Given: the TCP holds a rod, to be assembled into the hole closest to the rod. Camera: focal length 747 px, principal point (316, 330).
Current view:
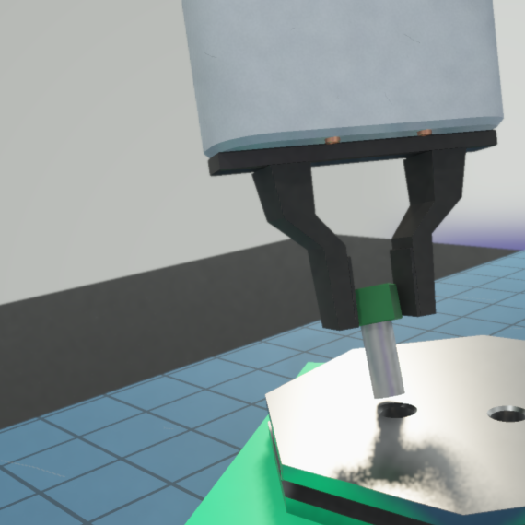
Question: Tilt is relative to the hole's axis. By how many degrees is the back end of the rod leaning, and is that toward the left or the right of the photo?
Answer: 8°, toward the left.

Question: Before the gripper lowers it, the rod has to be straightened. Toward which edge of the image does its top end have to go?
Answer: Right

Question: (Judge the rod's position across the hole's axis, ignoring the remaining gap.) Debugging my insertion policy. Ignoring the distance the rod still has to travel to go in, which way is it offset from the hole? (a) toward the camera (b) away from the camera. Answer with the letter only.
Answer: b

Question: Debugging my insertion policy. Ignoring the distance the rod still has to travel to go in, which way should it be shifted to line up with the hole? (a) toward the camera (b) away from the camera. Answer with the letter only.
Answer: a

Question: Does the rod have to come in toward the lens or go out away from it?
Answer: in

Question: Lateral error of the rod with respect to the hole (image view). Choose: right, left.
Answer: Left

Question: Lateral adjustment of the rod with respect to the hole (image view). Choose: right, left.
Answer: Right

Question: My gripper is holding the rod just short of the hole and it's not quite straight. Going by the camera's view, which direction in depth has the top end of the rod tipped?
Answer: Away from the camera

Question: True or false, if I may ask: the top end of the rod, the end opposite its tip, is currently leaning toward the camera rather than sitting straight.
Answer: False

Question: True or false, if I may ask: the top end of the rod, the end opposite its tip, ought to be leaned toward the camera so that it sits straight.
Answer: True
